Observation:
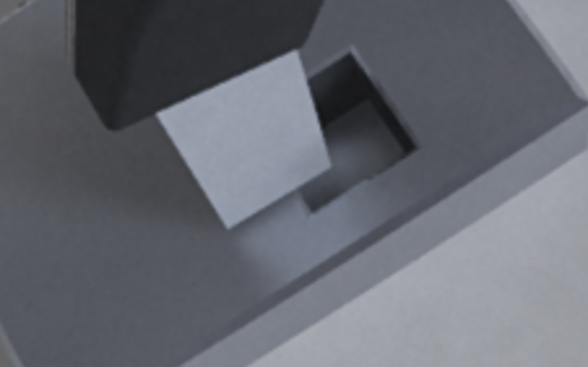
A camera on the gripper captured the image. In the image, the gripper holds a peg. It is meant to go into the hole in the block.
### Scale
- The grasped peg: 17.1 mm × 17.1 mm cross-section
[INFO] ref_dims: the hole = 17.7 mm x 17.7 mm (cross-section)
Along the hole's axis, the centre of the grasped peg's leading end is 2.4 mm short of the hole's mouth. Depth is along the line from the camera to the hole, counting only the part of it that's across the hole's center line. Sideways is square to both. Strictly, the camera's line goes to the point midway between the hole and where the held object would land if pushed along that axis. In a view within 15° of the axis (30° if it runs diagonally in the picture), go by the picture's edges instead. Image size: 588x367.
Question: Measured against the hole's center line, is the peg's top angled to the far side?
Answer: no
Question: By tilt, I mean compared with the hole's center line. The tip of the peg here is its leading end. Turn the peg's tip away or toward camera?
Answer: toward
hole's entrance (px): (331, 129)
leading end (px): (249, 149)
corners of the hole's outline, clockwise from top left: (248, 114), (350, 49), (416, 145), (311, 212)
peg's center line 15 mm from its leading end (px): (234, 115)
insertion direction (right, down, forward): [0.31, 0.24, 0.92]
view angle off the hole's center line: 20°
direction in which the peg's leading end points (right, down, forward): [0.25, 0.24, 0.94]
